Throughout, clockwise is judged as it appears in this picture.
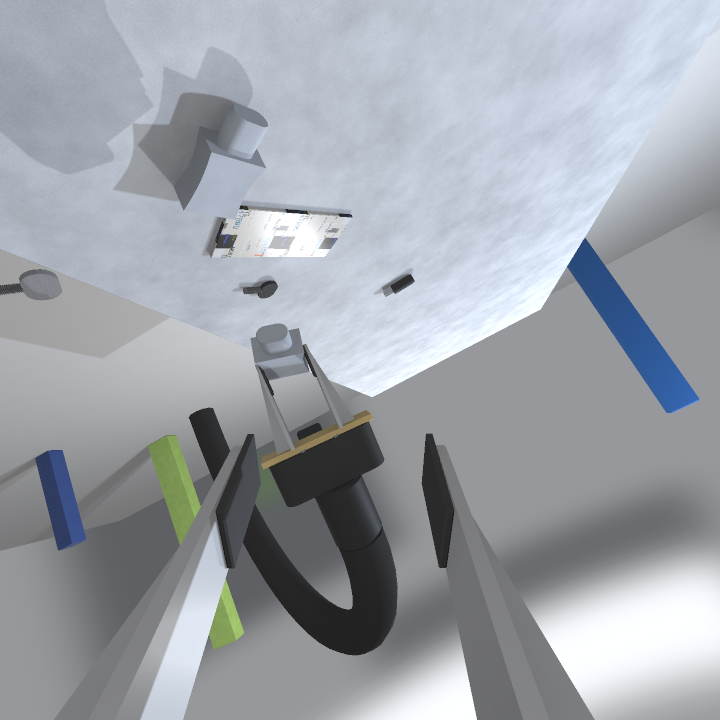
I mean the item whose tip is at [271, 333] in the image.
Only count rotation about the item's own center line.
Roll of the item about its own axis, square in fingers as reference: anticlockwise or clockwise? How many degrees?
11.6° clockwise
